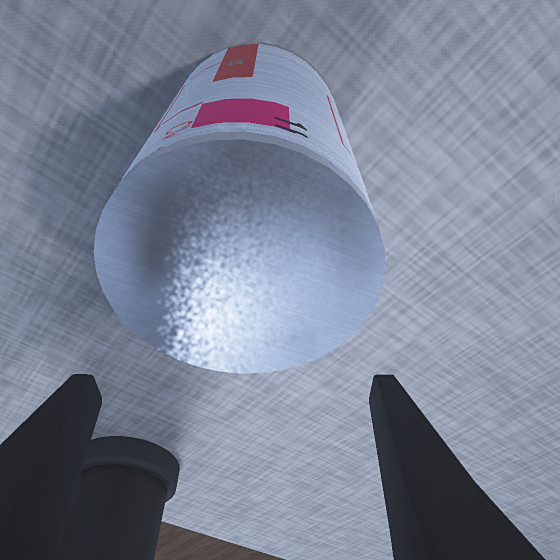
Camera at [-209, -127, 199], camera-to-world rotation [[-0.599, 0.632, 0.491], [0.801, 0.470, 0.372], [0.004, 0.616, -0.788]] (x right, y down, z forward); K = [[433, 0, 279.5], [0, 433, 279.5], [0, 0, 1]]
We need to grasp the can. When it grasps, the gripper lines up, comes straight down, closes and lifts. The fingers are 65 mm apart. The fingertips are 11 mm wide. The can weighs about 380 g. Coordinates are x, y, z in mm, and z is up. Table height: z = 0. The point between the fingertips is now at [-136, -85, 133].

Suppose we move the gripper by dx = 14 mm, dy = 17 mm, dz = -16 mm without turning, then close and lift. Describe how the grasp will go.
The fingers miss it, and close on air.
